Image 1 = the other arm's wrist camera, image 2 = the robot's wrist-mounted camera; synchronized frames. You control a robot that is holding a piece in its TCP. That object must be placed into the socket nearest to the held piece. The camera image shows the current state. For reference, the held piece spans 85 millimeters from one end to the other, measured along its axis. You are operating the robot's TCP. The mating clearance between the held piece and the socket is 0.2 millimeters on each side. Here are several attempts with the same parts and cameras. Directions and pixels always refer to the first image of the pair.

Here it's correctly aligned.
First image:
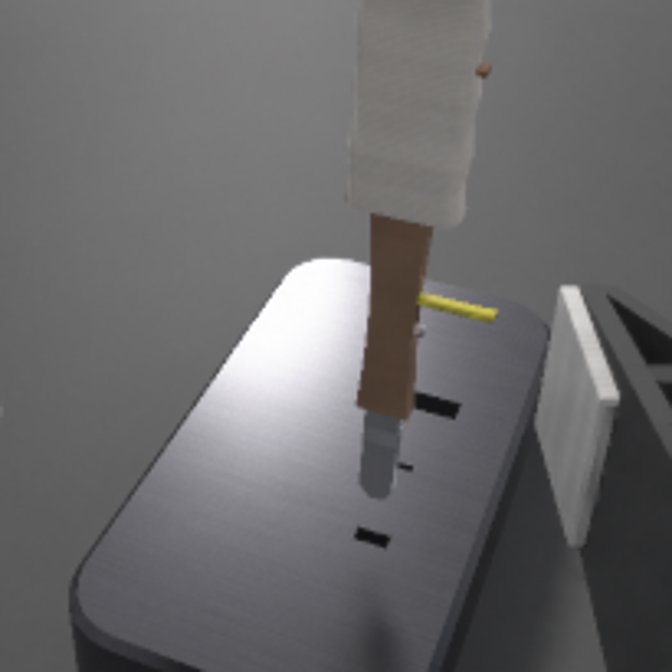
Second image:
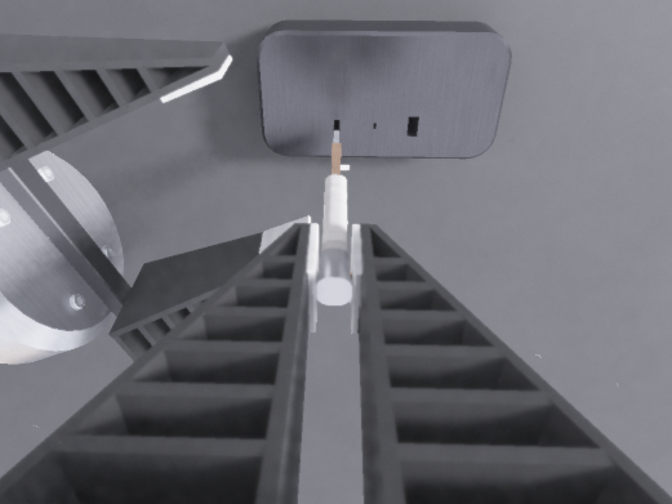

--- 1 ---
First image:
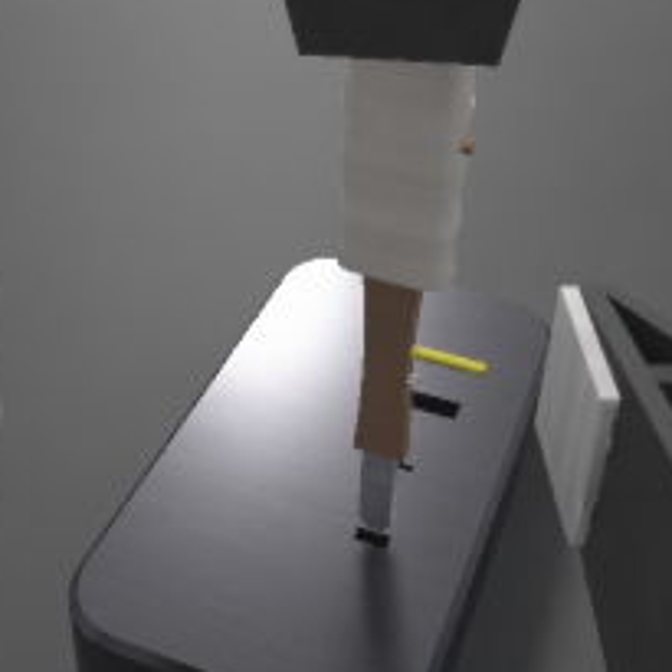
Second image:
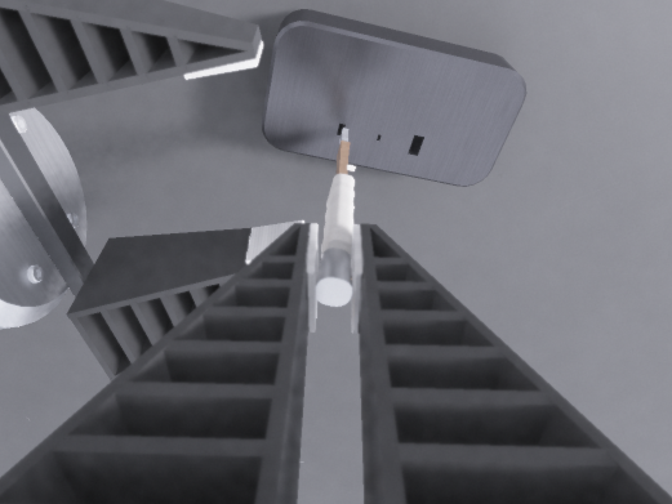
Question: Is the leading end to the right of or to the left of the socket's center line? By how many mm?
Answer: 0 mm
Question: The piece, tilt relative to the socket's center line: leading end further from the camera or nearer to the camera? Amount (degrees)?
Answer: further, 3°
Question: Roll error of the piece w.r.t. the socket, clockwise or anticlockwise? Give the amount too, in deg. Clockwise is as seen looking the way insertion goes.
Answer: clockwise, 1°
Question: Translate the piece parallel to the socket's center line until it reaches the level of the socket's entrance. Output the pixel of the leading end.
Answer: (375, 530)

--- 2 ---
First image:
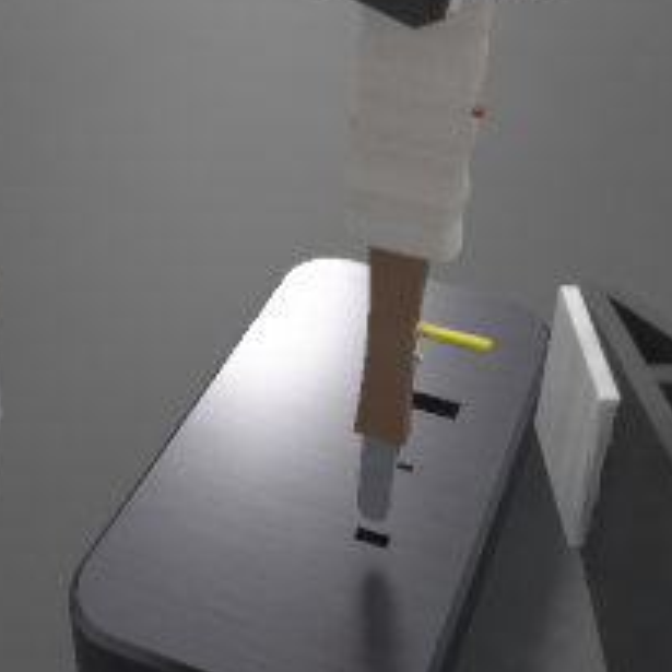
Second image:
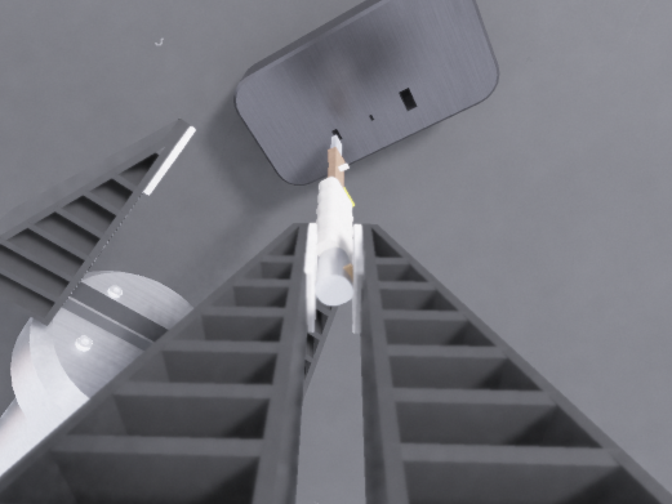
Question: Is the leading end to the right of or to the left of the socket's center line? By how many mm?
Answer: 0 mm
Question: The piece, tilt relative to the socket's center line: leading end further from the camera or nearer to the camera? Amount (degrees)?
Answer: 0°
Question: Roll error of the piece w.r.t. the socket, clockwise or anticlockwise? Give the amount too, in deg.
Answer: 0°
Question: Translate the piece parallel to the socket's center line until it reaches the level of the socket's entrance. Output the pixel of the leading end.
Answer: (371, 537)
